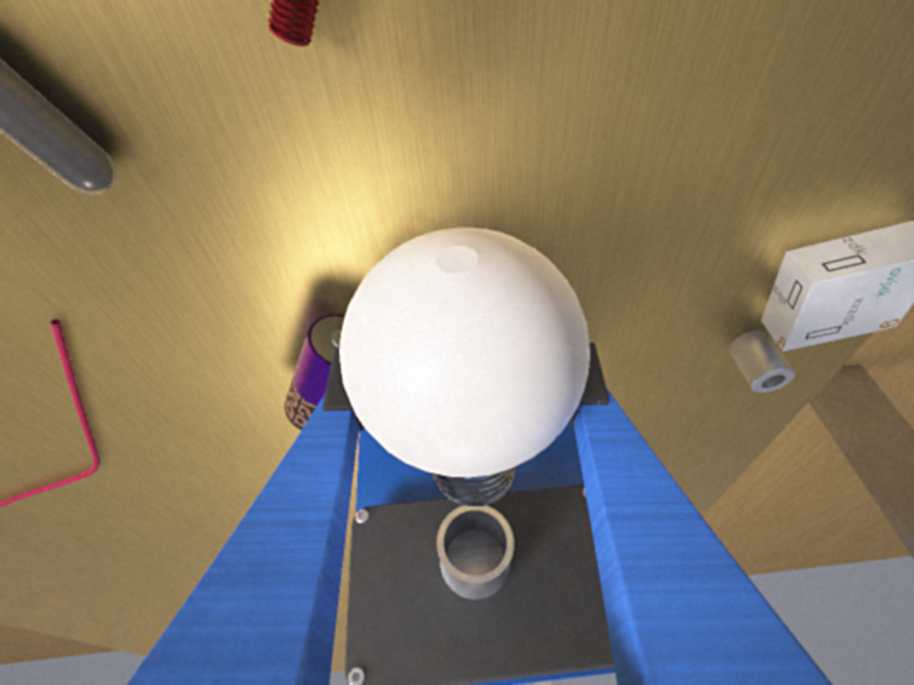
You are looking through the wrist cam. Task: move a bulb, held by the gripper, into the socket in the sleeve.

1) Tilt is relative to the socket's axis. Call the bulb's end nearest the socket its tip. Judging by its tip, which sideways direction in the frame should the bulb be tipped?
Left
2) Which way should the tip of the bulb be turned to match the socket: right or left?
Left
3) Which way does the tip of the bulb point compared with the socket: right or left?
Right
